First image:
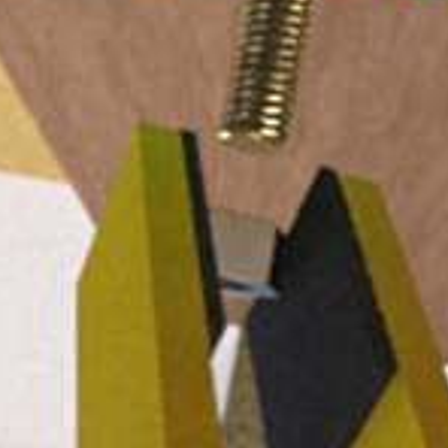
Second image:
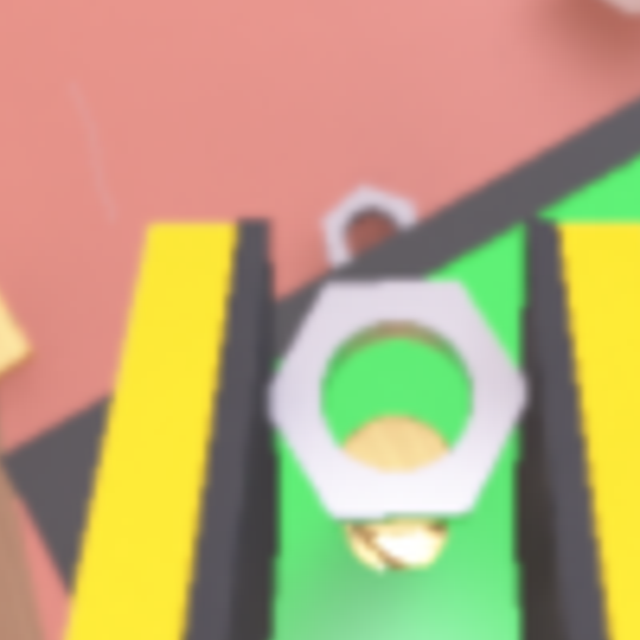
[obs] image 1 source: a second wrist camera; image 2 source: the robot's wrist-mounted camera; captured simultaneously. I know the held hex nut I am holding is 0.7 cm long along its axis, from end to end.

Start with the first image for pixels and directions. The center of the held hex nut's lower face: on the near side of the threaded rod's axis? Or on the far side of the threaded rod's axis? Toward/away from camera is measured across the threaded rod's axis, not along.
far side
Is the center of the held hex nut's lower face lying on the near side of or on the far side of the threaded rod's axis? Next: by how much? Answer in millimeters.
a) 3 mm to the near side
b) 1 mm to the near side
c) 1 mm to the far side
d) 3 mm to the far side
d
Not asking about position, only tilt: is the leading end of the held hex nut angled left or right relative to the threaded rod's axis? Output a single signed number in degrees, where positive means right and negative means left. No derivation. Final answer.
-1
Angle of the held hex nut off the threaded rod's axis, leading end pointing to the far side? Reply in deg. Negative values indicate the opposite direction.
0
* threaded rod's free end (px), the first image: [251, 145]
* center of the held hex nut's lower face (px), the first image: [227, 223]
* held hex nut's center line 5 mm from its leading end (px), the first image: [219, 267]
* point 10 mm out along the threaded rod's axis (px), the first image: [234, 233]
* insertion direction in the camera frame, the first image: [0.20, -0.97, 0.13]
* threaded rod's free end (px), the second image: [395, 476]
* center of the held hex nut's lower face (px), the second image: [398, 412]
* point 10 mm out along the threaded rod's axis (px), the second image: [395, 456]
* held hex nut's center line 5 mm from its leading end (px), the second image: [396, 400]
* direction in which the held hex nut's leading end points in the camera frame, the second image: [0.02, 0.27, 0.96]
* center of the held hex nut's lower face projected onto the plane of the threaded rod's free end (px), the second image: [398, 432]
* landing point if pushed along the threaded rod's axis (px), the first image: [241, 149]
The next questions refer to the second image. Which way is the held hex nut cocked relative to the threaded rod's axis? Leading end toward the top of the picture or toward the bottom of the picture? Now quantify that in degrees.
1° up
